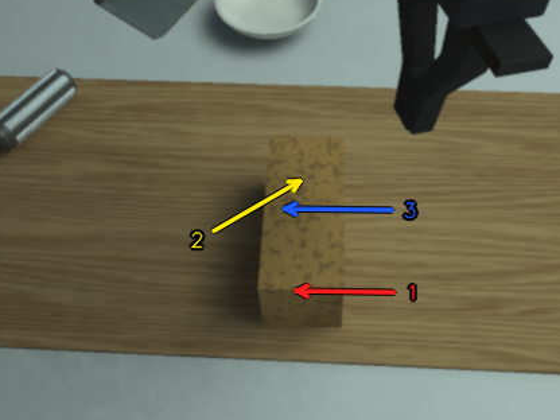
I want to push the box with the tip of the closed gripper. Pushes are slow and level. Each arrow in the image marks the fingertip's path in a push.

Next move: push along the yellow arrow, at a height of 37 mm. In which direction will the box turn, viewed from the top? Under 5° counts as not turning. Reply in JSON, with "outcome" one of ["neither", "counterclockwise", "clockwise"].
{"outcome": "clockwise"}
